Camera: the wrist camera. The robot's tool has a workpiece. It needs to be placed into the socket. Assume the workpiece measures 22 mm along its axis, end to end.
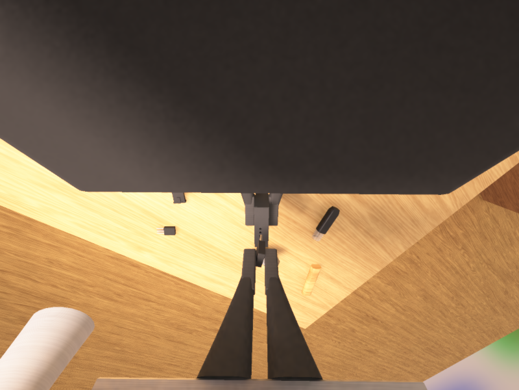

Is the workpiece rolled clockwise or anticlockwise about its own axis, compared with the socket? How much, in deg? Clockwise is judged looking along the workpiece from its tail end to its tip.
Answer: Can't tell exactly from this view: probably between 33 degrees clockwise and 5 degrees clockwise. A closer look or another angle would help.
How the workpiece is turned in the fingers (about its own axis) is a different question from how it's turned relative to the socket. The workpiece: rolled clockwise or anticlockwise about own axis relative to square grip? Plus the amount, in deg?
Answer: Unclear from this view: somewhere between 37 degrees clockwise and 9 degrees clockwise. A closer look or another angle would help.
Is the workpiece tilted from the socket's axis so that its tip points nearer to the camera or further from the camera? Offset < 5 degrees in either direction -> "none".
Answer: none
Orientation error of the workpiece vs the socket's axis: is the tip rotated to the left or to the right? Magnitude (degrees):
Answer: 0 degrees
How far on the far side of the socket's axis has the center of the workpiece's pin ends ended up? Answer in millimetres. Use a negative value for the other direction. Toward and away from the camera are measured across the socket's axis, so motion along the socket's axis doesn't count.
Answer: -1.7
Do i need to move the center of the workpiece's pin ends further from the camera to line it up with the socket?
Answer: Yes
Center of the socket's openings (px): [260, 232]
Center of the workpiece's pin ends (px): [260, 239]
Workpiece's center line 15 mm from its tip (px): [260, 252]
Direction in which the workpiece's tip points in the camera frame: [0.02, -0.42, 0.91]
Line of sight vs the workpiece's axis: 38 degrees
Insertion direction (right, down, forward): [0.01, -0.42, 0.91]
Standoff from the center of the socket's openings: 10.4 mm
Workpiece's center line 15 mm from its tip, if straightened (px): [260, 252]
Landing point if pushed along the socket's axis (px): [260, 230]
